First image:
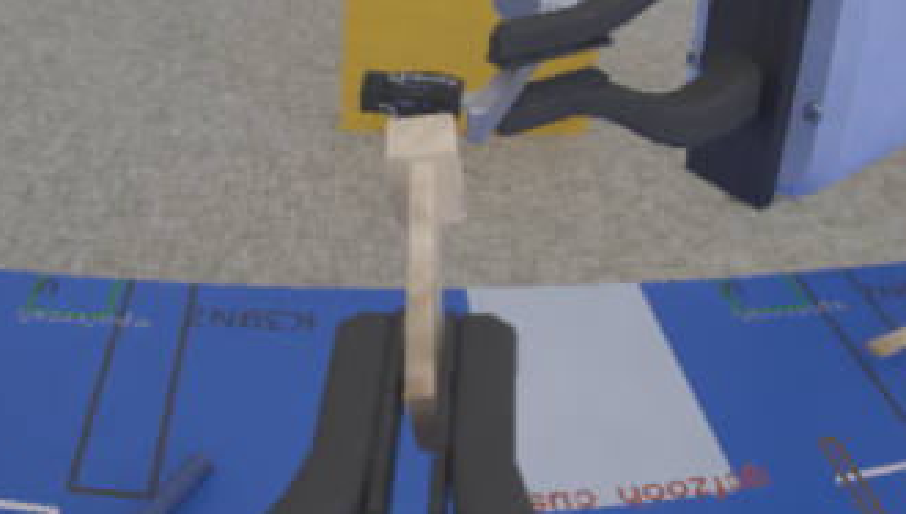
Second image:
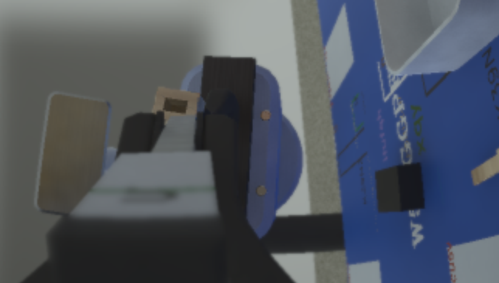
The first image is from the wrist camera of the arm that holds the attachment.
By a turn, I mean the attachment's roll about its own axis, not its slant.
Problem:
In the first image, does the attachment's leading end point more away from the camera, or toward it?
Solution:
Away
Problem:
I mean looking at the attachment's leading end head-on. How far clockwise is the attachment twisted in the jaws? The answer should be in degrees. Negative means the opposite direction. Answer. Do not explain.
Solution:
5
